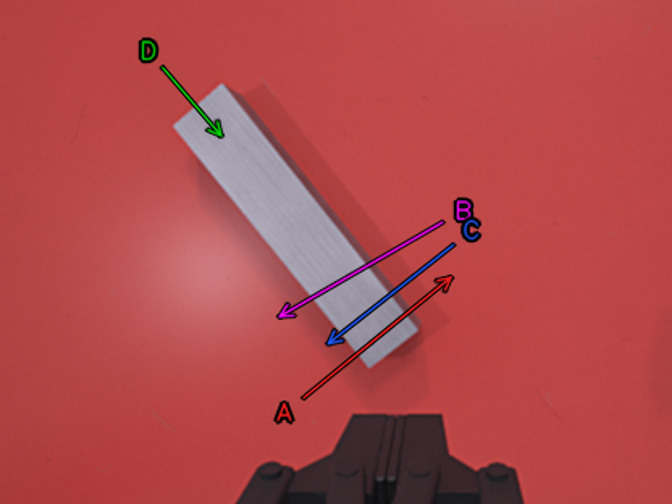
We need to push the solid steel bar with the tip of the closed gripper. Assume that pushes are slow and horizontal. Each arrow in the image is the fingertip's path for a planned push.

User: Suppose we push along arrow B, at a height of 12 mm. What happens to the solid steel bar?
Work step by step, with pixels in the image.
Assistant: The push goes from (442, 222) to (279, 316).
In the image, it goes mostly left.
The center of mass is at (304, 229).
The push's line passes below the center of mass.
Pushing left, below the center of mass, turns it clockwise.
Answer: It slides, and turns clockwise by about 55° (seen from above).
